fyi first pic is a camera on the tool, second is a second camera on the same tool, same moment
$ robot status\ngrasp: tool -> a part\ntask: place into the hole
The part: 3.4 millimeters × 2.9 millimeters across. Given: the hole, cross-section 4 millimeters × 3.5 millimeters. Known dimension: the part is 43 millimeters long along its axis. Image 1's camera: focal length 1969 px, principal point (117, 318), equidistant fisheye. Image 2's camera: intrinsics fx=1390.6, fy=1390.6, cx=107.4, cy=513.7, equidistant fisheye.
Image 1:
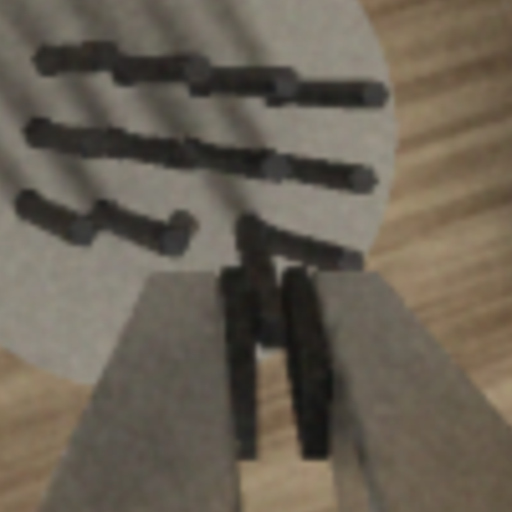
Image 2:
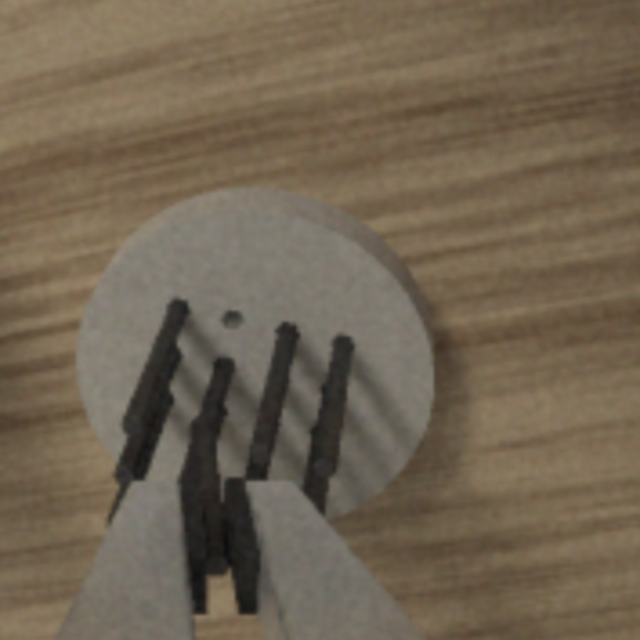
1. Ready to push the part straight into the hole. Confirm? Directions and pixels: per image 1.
No. Swing the part's tail end 11° to the right and 8° toward the top of the picture, pivoting on its leading end. Twist it 9° clockwise, as seen from its tail end. Move the part 0.5 mm to the left and 2.1 mm toward the bottom of the picture. Then guide it straight in.
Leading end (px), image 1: (248, 226)
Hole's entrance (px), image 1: (182, 225)
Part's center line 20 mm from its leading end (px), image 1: (258, 270)
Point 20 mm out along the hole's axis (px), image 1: (220, 238)
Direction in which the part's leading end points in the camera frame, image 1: [0.02, -0.25, 0.97]
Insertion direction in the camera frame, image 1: [-0.17, -0.12, 0.98]
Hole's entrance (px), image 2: (233, 321)
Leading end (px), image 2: (201, 424)
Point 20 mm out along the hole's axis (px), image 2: (215, 378)
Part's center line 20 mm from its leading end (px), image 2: (207, 483)
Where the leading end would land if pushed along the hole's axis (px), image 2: (229, 332)
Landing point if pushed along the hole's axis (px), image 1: (186, 207)
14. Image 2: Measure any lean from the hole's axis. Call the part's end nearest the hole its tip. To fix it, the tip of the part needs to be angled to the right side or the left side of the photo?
It needs to be angled to the right side.
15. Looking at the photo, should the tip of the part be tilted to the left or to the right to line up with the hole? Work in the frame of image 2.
To the right.
